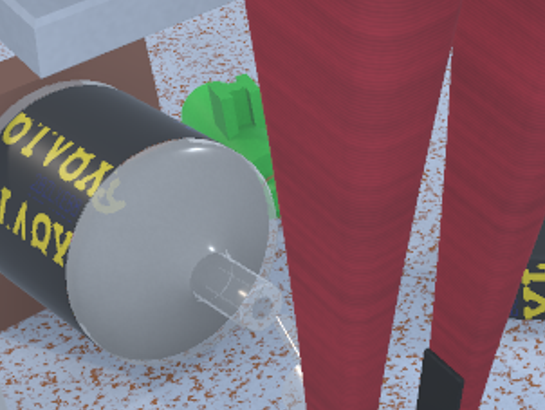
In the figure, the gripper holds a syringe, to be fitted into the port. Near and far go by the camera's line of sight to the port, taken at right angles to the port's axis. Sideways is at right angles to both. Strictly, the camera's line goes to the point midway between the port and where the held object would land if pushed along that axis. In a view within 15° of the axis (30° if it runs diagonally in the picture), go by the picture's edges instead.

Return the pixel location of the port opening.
[262, 308]
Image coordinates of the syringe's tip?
[282, 321]
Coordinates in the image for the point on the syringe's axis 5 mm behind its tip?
[291, 336]
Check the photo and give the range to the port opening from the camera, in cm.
28.2 cm
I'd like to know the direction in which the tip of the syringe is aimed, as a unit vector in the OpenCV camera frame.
[-0.45, -0.61, 0.65]
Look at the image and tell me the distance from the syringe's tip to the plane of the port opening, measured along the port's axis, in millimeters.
6.6
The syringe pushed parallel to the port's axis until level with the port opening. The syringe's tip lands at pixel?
[261, 308]
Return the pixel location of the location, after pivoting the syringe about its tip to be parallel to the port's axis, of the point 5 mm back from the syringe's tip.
[297, 331]
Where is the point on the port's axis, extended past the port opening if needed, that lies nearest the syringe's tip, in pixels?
[283, 321]
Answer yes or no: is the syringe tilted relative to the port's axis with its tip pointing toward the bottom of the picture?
No
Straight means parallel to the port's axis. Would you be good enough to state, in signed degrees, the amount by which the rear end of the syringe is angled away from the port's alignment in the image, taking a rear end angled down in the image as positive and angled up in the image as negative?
+19°
